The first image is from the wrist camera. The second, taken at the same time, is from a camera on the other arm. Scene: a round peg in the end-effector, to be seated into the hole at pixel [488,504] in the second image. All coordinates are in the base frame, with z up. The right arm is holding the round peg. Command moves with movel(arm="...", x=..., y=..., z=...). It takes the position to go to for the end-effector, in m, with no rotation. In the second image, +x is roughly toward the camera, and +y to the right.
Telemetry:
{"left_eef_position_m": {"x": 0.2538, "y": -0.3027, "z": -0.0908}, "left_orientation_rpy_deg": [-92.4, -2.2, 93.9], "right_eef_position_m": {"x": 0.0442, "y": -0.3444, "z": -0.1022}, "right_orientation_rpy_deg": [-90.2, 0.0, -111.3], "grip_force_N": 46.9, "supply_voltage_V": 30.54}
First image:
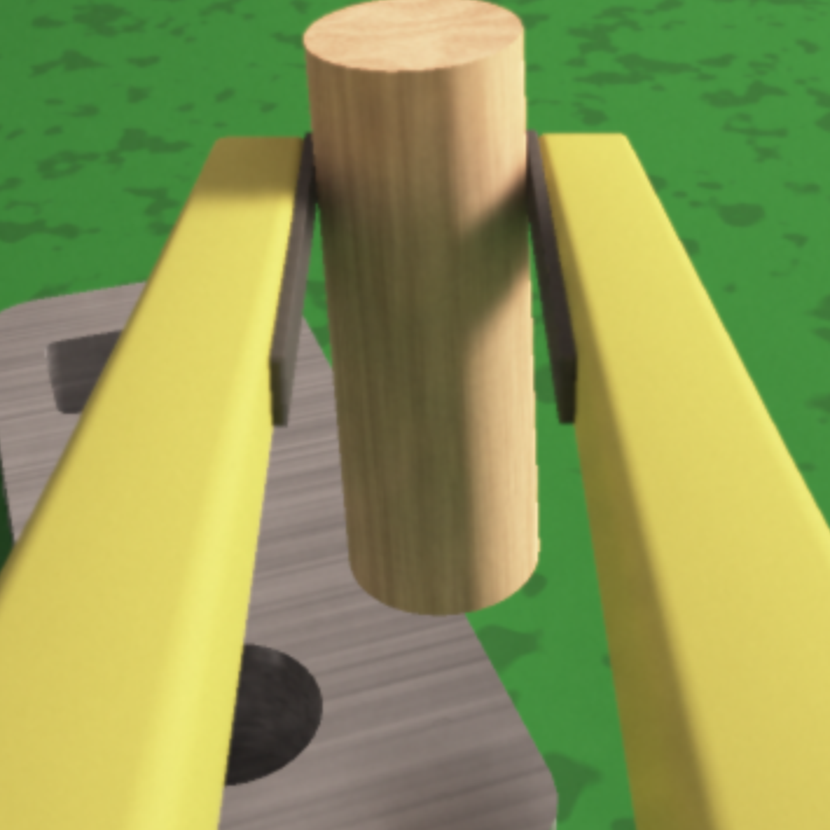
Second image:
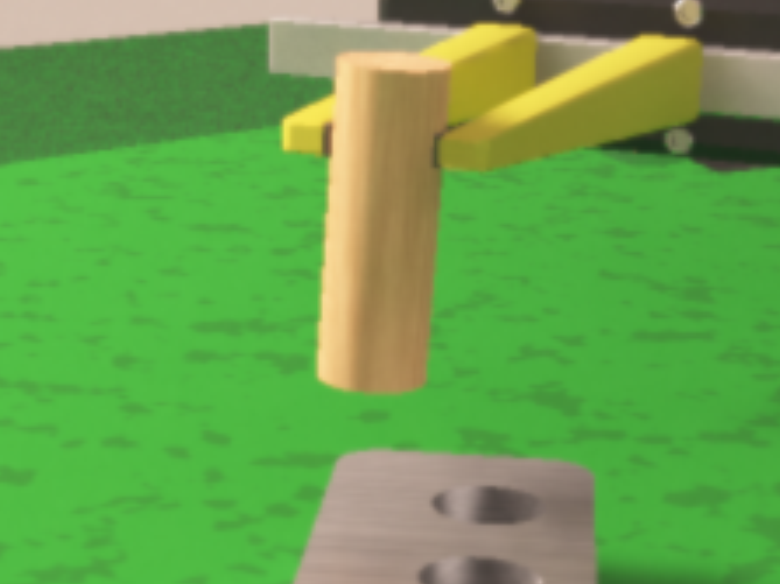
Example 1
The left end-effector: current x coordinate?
0.2538
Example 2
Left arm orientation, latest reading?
[-92.4, -2.2, 93.9]
